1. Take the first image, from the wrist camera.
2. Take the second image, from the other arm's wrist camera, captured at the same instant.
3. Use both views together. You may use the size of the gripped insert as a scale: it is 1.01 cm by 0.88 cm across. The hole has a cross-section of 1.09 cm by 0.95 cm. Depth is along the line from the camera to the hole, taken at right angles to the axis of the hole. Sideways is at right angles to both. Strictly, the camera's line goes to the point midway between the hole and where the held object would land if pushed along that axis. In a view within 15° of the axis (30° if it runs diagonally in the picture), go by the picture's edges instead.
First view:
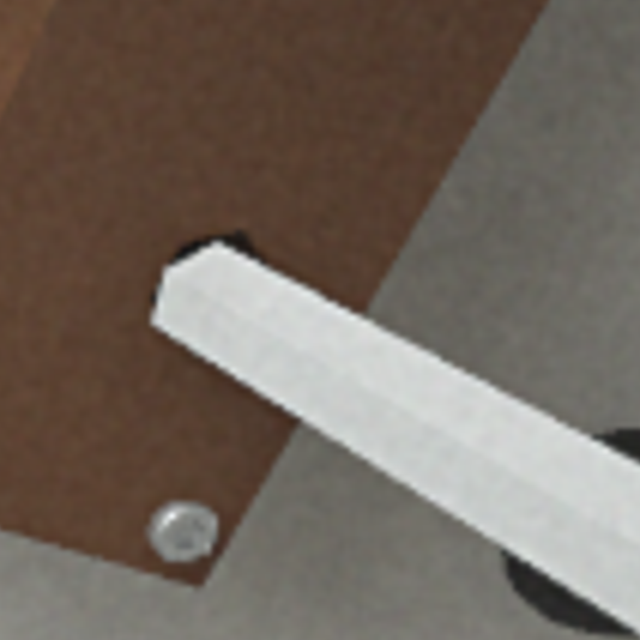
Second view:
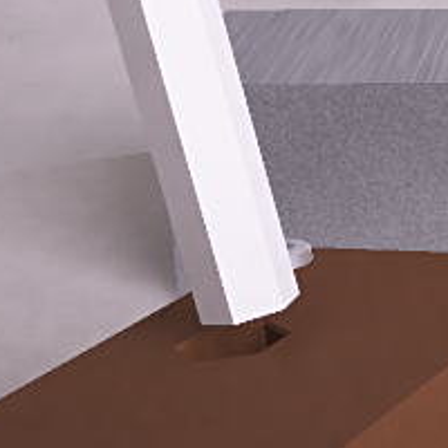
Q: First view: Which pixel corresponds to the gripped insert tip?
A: [204, 295]
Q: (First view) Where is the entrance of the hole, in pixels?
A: [215, 287]
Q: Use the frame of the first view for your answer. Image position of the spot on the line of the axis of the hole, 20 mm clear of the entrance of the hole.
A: [331, 358]
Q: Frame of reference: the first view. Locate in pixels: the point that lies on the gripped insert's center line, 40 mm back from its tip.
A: [534, 487]
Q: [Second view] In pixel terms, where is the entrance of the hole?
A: [232, 340]
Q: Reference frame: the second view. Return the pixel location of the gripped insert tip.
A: [250, 309]
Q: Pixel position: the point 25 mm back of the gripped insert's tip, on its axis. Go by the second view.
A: [179, 61]
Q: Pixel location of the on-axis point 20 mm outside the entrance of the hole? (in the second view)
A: [196, 145]
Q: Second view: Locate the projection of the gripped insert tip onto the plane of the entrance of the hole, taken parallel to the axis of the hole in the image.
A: [256, 339]
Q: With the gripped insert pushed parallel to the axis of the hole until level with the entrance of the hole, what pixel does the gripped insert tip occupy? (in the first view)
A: [187, 285]
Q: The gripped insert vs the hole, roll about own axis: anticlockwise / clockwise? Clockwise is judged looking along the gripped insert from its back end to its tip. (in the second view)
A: anticlockwise
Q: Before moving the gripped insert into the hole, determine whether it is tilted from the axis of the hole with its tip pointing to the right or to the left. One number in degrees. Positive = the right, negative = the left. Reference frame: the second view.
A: 6
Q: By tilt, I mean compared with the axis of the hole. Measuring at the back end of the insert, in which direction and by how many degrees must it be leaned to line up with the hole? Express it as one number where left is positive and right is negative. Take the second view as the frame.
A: -6°
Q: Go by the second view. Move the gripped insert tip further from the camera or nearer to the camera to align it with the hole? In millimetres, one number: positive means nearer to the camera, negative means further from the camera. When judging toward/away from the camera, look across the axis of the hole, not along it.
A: -1.1
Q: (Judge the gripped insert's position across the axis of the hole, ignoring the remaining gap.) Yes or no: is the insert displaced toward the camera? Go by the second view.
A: Yes
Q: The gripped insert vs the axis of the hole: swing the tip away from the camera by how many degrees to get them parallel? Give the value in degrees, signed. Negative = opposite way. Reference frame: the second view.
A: 5
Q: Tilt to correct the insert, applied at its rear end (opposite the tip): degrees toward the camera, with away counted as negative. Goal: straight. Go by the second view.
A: 5°
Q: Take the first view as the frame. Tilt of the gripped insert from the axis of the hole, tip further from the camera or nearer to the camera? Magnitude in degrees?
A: nearer, 7°
